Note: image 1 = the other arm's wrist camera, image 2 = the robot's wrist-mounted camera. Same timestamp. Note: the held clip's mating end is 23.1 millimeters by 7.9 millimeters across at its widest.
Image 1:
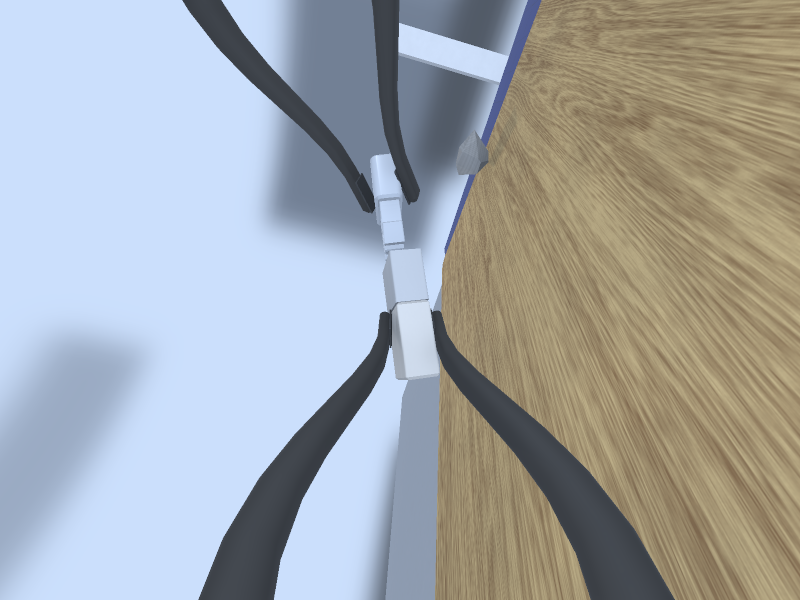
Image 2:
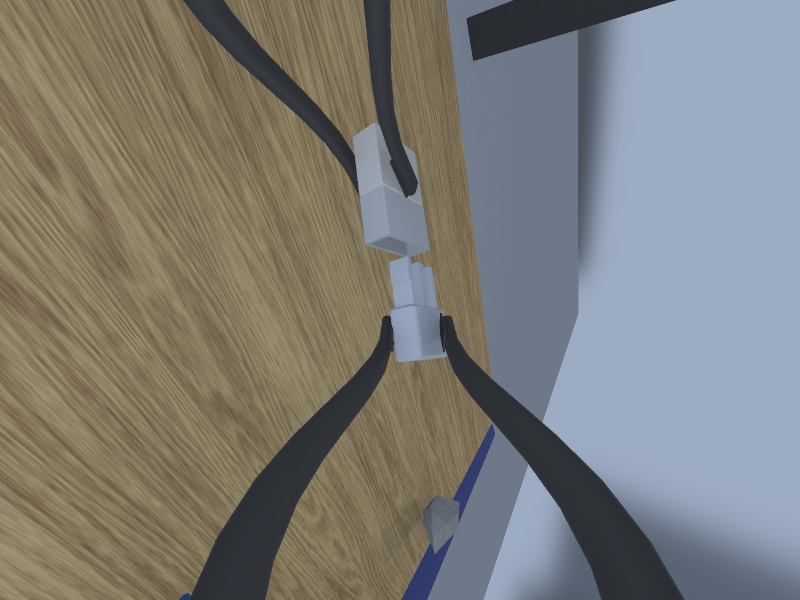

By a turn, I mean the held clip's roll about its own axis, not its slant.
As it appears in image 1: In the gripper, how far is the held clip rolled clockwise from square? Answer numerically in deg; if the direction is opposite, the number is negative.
29

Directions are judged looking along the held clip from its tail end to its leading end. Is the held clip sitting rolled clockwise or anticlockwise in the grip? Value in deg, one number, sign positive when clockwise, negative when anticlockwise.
-29

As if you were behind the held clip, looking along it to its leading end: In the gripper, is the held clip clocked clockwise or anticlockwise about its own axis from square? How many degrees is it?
29° anticlockwise
